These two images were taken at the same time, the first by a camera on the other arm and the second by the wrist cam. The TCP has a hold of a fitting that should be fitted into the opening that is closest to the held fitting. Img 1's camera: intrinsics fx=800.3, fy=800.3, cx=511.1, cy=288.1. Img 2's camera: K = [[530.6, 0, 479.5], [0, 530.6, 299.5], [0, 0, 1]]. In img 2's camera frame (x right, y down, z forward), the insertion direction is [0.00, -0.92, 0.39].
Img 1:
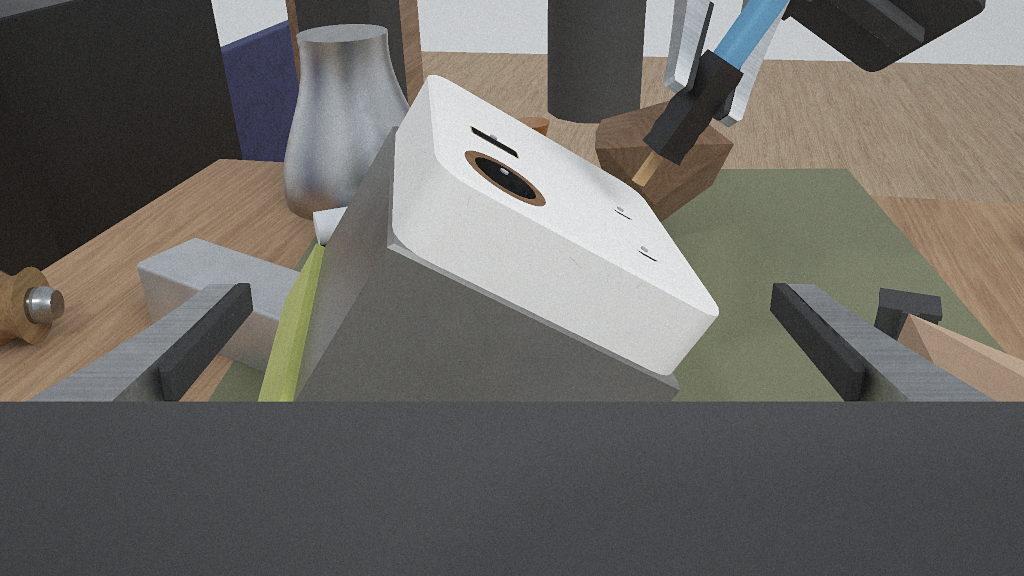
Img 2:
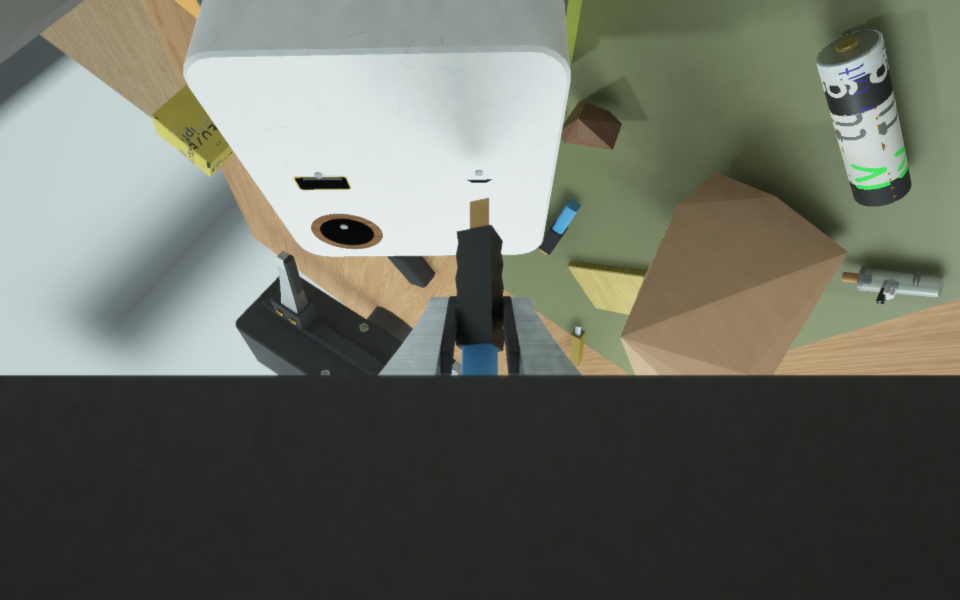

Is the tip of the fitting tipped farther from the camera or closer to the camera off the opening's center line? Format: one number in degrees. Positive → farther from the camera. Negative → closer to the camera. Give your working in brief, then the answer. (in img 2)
Tip at (480, 200)
30 mm back along its center line: (479, 320)
If it were straight, that would be at (479, 320)
The difference has a component of 0.0 px farther from the camera
At about 1.67 px/mm, that's 0.0 / 1.67 = 0.0 mm
Its tail end leans asin(0.0 / 30) = 0° that way
Answer: 0
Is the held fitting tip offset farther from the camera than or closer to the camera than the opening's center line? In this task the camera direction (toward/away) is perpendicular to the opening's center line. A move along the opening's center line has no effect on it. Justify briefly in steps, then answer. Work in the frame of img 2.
Img 2: tip at (480, 200), opening at (479, 181)
Img 1: tip at (638, 183), opening at (623, 215)
Let g be the gap along the axis, d the offset away from img 2's camera, and s the offset to the right in img 2
s ≈ 0.2 mm
In img 2 it looks 4.3 mm out along the axis: 0.81 g + 0.58 d = 4.3
In img 1 it looks 8.8 mm out along the axis: 0.98 g - 0.19 d + 0.08 s = 8.8
Solving: g = 8.2 mm, d = -4.0 mm
Answer: closer
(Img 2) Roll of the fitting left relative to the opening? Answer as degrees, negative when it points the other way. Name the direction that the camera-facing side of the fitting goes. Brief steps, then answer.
Across its tip, its midline runs from (470, 202) to (489, 198)
Matched to the opening, that would run from (469, 200) to (490, 200)
So it's rolled about 20° left
Answer: 20
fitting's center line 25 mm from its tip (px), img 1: (697, 100)
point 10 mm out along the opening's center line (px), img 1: (646, 183)
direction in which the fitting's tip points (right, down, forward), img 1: [-0.53, 0.77, 0.35]
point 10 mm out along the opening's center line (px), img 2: (479, 216)
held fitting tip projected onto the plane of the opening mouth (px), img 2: (480, 171)
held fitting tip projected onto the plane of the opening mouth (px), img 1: (620, 209)
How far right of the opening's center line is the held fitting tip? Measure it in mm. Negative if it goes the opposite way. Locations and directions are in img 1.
-1.4
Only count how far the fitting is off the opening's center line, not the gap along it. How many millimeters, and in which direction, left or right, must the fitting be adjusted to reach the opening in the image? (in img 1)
1.4 mm, right
